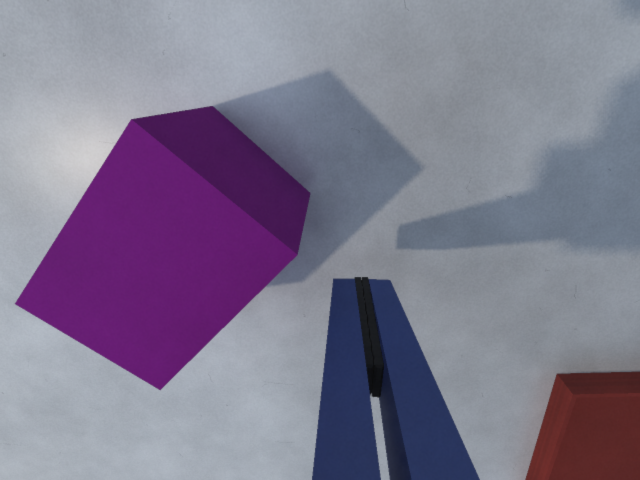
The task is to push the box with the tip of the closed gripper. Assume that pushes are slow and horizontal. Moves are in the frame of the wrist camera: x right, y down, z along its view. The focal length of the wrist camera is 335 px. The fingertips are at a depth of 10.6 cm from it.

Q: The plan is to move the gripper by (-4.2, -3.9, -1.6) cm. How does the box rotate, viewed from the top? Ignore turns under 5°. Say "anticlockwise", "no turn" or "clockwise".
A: anticlockwise

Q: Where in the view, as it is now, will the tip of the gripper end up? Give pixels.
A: (211, 152)
